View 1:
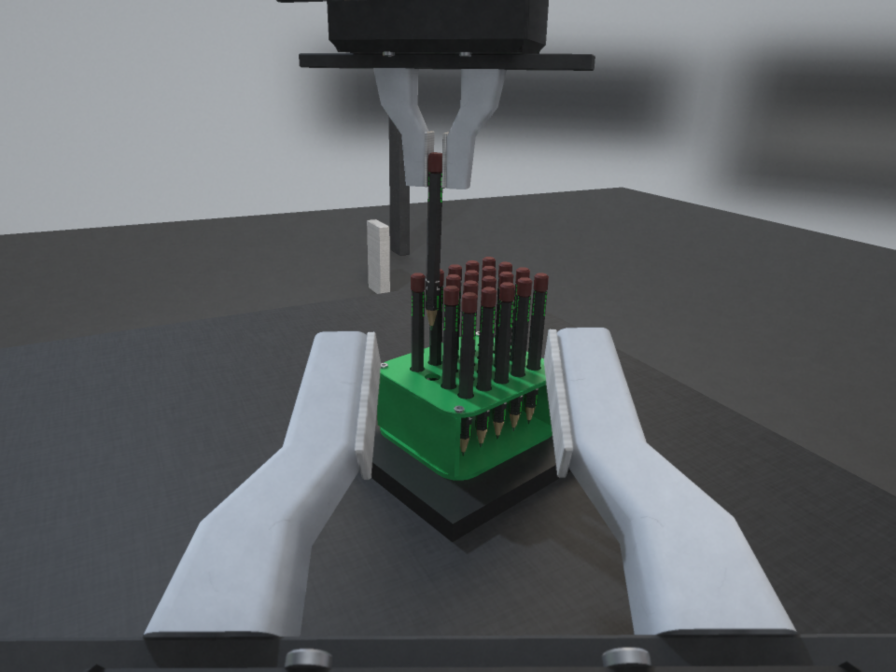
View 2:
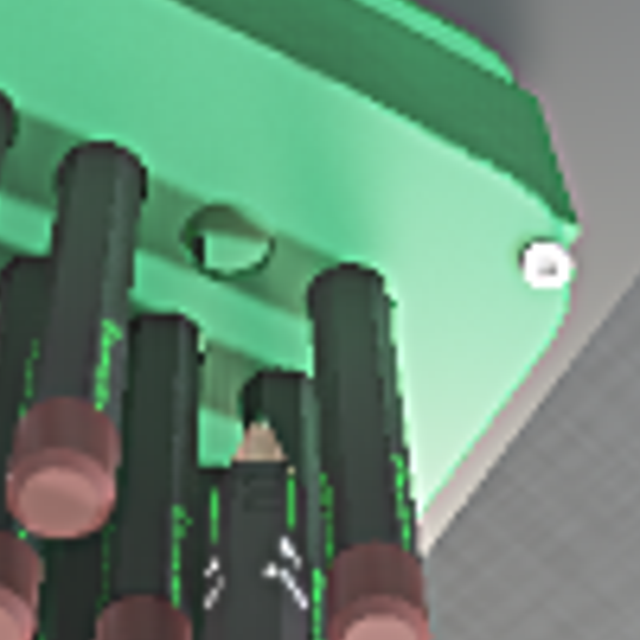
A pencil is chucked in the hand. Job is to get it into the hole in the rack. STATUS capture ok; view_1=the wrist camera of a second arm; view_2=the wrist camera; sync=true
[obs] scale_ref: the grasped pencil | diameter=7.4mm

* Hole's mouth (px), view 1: [432, 377]
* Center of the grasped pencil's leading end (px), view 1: [431, 330]
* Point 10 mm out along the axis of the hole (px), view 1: [432, 359]
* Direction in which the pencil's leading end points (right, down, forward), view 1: [-0.04, 0.91, 0.40]
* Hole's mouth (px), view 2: [227, 242]
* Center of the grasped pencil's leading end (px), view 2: [259, 417]
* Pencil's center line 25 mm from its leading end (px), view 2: [256, 590]
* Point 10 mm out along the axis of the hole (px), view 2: [227, 292]
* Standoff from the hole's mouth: 24.6 mm
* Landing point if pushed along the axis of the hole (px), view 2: [257, 281]
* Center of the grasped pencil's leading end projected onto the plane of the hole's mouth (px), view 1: [430, 373]
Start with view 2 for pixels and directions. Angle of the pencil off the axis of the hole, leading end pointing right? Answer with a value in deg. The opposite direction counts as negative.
1
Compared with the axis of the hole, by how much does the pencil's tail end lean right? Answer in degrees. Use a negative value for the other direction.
-1
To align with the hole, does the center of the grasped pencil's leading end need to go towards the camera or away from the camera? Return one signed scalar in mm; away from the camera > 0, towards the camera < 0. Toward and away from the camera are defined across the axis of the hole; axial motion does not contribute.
-4.1
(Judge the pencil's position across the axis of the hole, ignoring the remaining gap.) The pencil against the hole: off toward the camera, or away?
away
